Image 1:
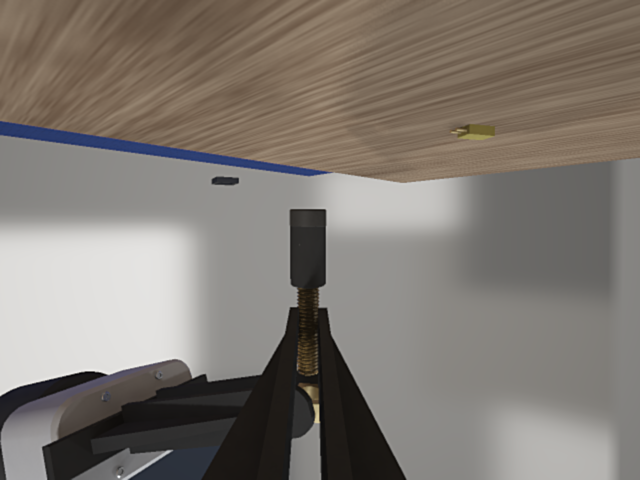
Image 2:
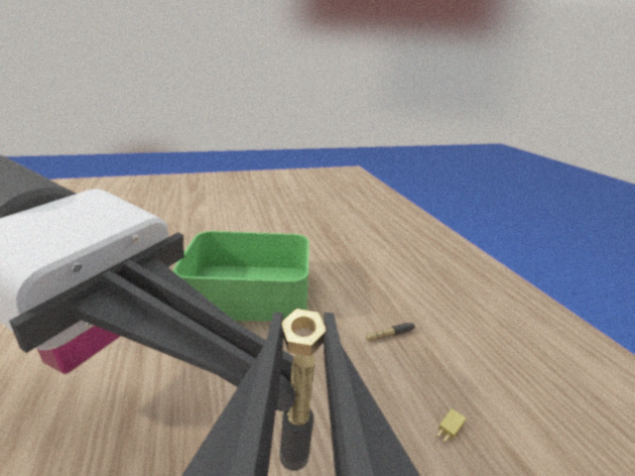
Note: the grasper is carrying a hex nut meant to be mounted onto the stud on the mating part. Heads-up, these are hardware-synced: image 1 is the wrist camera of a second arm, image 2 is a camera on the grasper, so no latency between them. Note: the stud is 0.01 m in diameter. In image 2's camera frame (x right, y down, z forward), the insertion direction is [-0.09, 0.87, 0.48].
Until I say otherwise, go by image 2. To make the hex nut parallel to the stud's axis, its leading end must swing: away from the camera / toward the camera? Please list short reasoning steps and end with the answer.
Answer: If it were straight, the hex nut would be seen about 46° from end-on
It's seen about 35° from end-on
Its rear end leans 46 - 35 = 11° toward the camera, so its leading end points away from the camera
Answer: toward
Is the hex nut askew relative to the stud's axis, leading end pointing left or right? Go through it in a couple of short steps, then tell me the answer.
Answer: Leading end at (303, 338)
10 mm back along its center line: (303, 324)
If it were straight, that would be at (305, 320)
The difference has a component of 1.2 px left
At about 2.45 px/mm, that's 1.2 / 2.45 = 0.5 mm
Its rear end leans asin(0.5 / 10) = 3° that way, so its leading end points right
Answer: right
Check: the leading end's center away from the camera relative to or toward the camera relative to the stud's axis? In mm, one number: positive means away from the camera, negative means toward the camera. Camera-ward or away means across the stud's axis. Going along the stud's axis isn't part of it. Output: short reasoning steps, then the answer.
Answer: Image 2: leading end at (303, 338), stud at (304, 359)
Image 1: leading end at (312, 393), stud at (308, 370)
Let g be the gap along the axis, d the offset away from image 2's camera, and s the offset to the right in image 2
s ≈ -1.4 mm
In image 2 it looks 8.2 mm out along the axis: 0.68 g + 0.73 d = 8.2
In image 1 it looks 1.9 mm across the axis (right is positive): 0.91 d + 0.42 s = 1.9
Solving: g = 9.1 mm, d = 2.7 mm
Answer: 2.7
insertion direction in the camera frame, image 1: [0.00, -1.00, -0.09]
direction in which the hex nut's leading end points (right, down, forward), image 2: [-0.03, 0.77, 0.64]
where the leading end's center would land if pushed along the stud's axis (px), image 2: (301, 354)
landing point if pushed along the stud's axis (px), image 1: (312, 373)
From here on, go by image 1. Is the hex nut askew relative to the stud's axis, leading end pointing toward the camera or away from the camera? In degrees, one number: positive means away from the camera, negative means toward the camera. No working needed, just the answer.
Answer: -2
